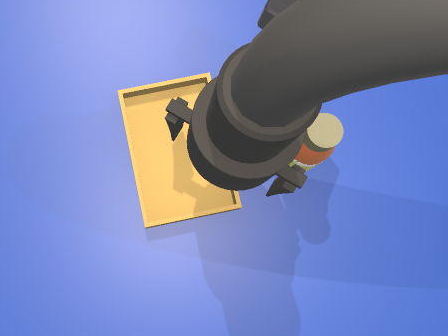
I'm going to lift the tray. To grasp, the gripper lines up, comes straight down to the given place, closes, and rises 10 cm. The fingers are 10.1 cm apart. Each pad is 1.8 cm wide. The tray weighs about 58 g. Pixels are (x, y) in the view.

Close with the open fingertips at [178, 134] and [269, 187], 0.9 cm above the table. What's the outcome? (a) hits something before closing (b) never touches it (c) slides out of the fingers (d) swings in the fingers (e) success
e
